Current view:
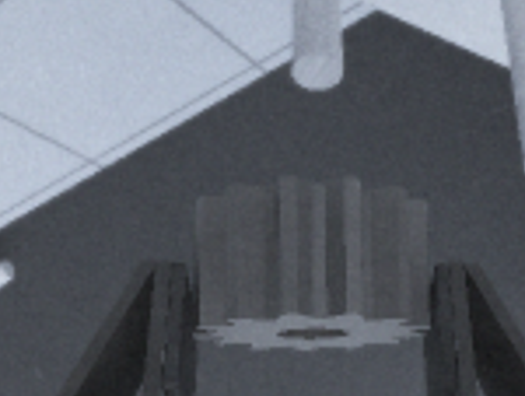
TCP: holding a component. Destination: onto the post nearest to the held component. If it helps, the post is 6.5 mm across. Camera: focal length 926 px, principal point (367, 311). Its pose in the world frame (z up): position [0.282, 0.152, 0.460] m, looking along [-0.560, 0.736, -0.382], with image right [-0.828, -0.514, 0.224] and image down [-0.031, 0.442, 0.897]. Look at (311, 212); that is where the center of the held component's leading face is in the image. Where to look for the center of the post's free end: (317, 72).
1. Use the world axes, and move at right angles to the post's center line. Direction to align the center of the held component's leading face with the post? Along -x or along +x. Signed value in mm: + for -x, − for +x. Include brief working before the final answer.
Move right ≈ 0.8 mm, along [-0.86, -0.47, 0.20]
Move farther from the camera ≈ -0.1 mm, along [-0.46, 0.88, 0.11]
x: 0.8 × -0.86 + -0.1 × -0.46 = -0.6 mm
Answer: 0.6
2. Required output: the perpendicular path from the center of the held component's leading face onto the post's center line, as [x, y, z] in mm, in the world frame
[-0.6, -0.5, 0.1]
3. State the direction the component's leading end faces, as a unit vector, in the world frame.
[-0.05, -0.30, -0.95]
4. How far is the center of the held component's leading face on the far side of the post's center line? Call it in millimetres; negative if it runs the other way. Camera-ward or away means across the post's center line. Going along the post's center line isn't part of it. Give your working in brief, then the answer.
Leading end at (311, 212), post at (317, 72)
Gap along the axis ≈ 22.0 mm
Pushed straight on, it lands at (311, 72)
Its miss has a component of 0.7 px farther from the camera
Scale that way ≈ 5.64 px/mm
Offset = 0.7 / 5.64 = 0.1 mm
Answer: 0.1
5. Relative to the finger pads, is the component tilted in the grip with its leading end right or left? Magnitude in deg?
left, 1°
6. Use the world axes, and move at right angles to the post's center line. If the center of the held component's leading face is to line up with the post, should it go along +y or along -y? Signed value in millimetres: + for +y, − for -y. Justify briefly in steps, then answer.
Move right ≈ 0.8 mm, along [-0.86, -0.47, 0.20]
Move farther from the camera ≈ -0.1 mm, along [-0.46, 0.88, 0.11]
y: 0.8 × -0.47 + -0.1 × 0.88 = -0.5 mm
Answer: -0.5
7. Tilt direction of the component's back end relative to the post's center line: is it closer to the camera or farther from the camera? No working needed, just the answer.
farther
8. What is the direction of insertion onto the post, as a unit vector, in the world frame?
[-0.23, 0.00, -0.97]
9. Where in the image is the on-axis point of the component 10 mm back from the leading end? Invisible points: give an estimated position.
(312, 296)
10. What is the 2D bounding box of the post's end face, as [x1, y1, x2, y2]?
[292, 53, 342, 89]
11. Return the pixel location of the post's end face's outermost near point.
(317, 53)
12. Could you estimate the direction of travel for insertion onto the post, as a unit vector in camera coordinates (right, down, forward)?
[-0.03, -0.87, 0.50]
